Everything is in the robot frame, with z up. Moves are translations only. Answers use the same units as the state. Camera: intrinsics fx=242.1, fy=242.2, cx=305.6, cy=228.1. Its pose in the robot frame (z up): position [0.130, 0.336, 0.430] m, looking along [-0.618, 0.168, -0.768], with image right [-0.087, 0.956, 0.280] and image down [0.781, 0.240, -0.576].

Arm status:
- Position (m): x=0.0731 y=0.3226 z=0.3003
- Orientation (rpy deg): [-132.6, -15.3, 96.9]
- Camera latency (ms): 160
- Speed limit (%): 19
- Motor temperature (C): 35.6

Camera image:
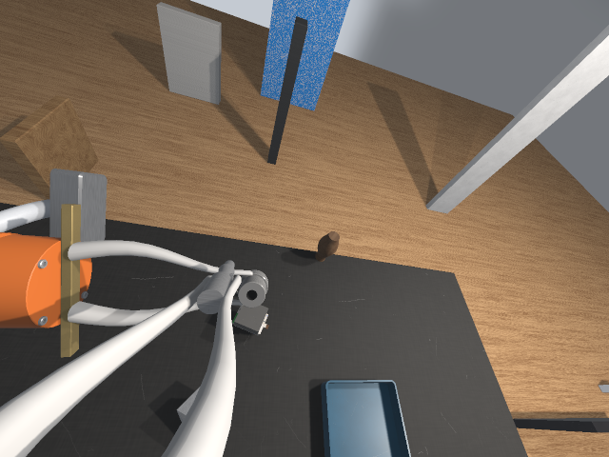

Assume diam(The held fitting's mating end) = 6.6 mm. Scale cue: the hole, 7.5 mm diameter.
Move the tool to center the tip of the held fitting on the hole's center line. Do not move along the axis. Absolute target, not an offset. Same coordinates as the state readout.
x=0.0870 y=0.3417 z=0.2868
